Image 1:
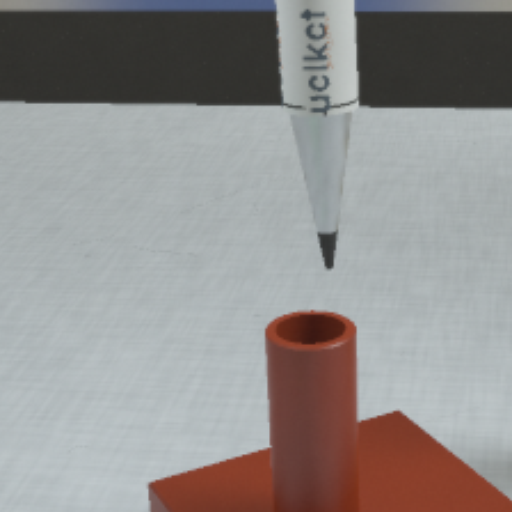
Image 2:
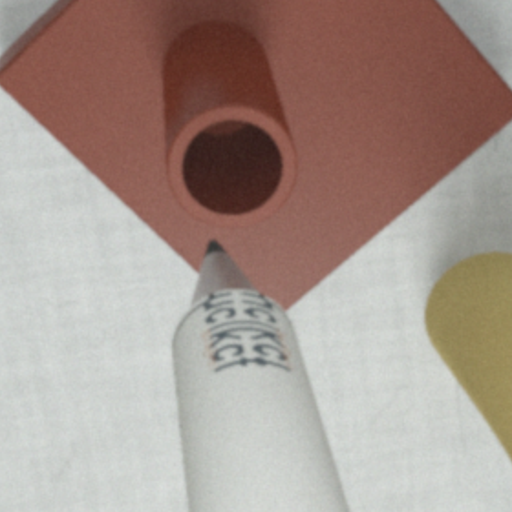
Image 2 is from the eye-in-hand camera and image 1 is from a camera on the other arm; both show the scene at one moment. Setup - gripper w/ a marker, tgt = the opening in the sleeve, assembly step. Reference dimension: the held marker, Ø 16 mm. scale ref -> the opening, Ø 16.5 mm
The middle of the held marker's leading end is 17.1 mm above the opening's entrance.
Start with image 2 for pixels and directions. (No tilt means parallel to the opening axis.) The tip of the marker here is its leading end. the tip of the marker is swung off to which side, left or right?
left

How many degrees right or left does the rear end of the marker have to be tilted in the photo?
2° left.

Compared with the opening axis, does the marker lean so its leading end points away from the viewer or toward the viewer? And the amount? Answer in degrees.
2° away

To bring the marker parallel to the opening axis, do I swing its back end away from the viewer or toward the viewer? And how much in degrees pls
2° away

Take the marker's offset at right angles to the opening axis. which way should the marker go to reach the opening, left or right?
right

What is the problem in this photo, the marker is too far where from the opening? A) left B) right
A

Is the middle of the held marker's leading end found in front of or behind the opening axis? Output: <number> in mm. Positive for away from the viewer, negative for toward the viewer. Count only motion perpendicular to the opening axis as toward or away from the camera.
5

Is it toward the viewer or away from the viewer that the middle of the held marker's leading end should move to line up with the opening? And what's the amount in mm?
5 mm toward

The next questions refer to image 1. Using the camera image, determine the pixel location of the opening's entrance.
(310,328)

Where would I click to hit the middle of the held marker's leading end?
(329,268)

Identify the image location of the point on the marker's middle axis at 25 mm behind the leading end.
(323,158)

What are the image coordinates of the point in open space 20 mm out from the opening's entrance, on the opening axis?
(307,247)

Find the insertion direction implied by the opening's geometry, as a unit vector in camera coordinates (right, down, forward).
[0.02, 0.91, 0.41]

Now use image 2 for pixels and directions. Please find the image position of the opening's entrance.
(232,168)

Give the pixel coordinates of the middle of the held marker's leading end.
(213,244)

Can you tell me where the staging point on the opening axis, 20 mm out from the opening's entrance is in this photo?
(240,214)

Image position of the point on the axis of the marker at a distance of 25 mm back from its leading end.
(226,311)

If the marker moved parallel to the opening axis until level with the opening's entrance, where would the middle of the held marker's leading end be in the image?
(208,203)

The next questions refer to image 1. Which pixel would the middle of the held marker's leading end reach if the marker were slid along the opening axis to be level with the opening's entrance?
(331,338)

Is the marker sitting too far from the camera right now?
No

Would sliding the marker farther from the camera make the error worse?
No
